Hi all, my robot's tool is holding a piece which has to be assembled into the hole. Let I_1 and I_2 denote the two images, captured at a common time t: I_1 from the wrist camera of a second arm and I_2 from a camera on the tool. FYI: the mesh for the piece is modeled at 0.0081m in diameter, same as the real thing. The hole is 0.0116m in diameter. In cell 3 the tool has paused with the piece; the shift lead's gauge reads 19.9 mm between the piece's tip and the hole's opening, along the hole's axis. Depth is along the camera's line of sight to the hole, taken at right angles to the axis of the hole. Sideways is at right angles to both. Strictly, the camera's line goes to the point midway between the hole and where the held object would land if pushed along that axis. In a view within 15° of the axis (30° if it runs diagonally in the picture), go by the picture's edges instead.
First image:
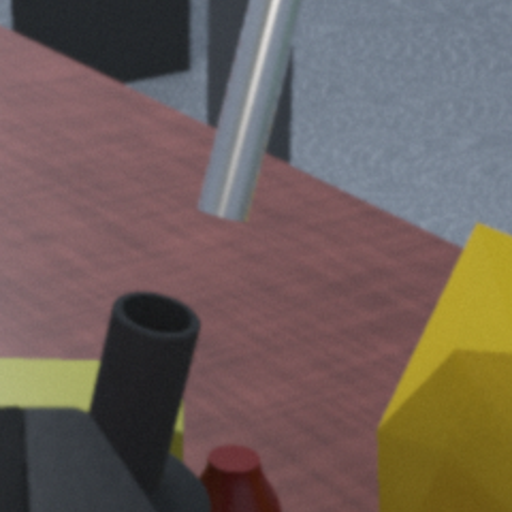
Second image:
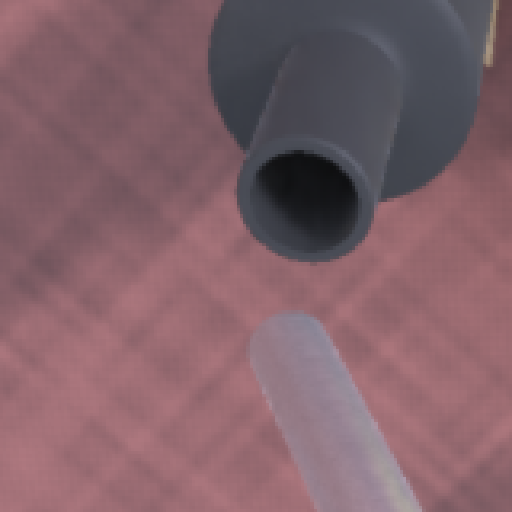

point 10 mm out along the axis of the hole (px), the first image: (169, 260)
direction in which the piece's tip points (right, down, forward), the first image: [-0.25, 0.97, 0.00]
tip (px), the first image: (221, 215)
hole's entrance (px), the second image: (305, 202)
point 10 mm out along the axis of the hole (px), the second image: (291, 245)
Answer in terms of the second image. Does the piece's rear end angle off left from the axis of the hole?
no
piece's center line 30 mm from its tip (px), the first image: (268, 31)
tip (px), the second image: (288, 348)
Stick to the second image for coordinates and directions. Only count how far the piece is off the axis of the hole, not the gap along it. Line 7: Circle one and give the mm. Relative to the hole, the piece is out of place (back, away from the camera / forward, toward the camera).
Back, away from the camera, 5.7 mm
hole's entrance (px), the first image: (157, 313)
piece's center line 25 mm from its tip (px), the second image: (352, 477)
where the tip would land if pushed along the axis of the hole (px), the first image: (194, 323)
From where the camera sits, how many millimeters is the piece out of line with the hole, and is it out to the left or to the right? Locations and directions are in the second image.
2.7 mm, to the right
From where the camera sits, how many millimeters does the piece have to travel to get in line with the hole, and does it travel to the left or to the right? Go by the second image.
2.7 mm, to the left
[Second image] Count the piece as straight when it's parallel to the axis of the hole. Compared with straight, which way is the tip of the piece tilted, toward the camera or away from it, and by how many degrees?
Away from the camera, 9°
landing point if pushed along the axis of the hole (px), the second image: (315, 256)
